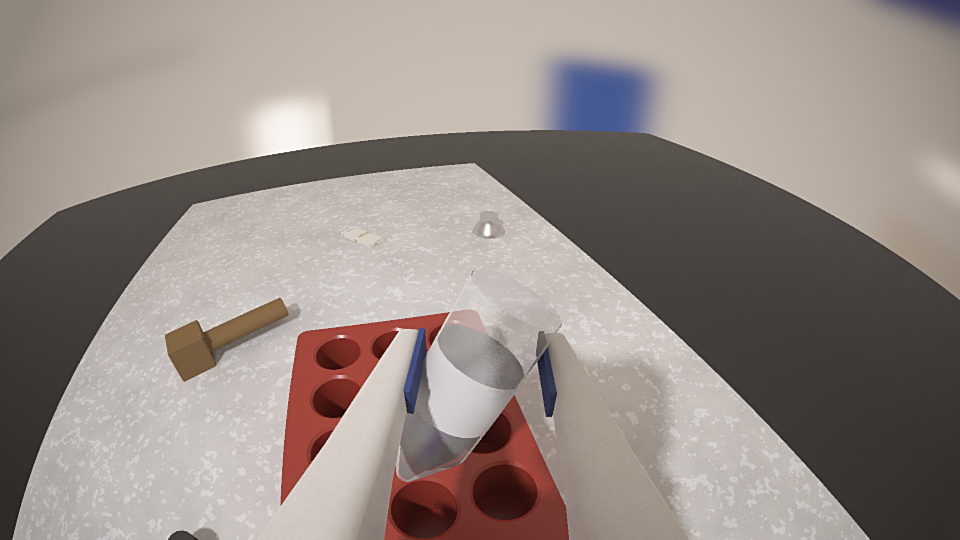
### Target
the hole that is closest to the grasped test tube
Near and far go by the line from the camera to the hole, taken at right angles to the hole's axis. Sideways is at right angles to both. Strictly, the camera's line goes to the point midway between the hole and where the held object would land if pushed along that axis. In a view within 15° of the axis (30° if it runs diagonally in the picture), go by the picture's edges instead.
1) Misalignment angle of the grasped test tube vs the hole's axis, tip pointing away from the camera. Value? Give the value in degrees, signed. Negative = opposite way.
-1.6
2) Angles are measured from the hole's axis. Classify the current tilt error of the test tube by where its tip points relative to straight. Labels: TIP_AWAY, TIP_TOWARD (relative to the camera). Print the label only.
TIP_TOWARD
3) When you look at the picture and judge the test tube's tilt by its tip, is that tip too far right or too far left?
The tip is too far left.
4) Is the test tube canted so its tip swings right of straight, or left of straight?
Left
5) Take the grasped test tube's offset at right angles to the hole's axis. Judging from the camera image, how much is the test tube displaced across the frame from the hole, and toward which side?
2.8 mm toward the left
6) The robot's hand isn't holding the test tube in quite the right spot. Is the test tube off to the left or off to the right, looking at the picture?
It's off to the left.
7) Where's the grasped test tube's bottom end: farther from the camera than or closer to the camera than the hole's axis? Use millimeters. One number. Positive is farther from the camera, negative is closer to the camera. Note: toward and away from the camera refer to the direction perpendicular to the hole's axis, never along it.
1.5
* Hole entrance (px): (423, 507)
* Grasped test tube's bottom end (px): (405, 474)
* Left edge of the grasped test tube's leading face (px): (396, 473)
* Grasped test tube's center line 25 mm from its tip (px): (438, 423)
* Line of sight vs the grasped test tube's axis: 40.7°
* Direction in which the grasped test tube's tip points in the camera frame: [-0.47, 0.84, 0.28]
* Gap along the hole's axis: 24.5 mm
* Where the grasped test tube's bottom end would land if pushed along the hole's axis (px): (414, 505)
